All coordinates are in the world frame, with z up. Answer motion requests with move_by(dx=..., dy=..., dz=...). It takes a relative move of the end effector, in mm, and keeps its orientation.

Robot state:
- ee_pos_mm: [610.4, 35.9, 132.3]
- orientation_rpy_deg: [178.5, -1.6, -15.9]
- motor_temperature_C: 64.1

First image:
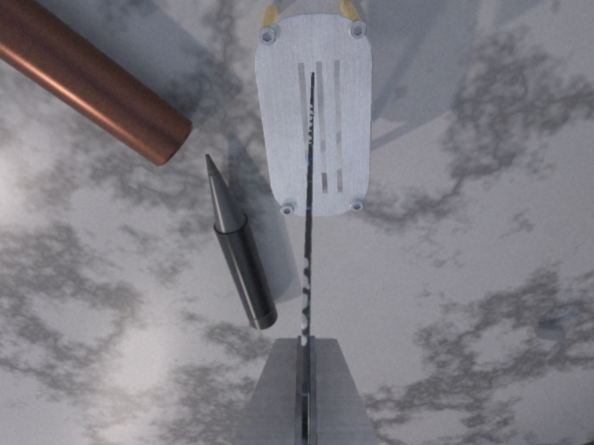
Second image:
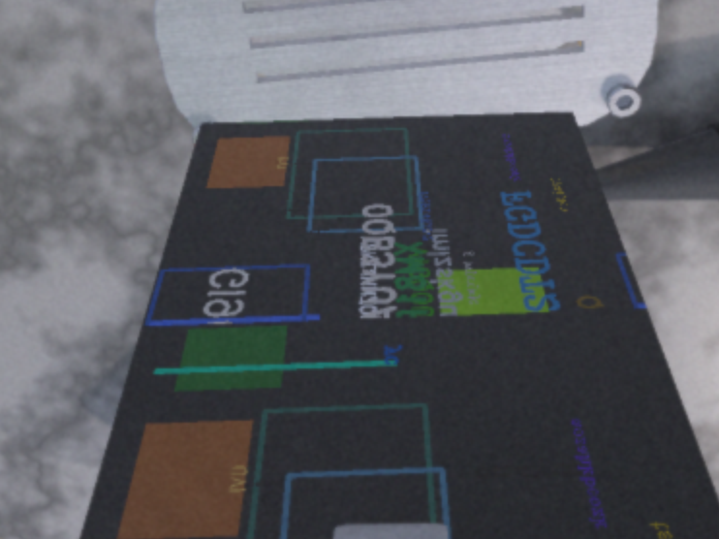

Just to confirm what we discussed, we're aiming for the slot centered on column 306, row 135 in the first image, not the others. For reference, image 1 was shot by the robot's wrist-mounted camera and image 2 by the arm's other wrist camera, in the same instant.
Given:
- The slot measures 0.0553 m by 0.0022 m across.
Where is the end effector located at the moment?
[610.4, 35.9, 132.3]
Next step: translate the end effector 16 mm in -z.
move_by(dx=0.0, dy=0.0, dz=-16.0)
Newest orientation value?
[178.5, -1.6, -15.9]
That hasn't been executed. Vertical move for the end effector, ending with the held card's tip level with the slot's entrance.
move_by(dx=0.0, dy=0.0, dz=-23.2)
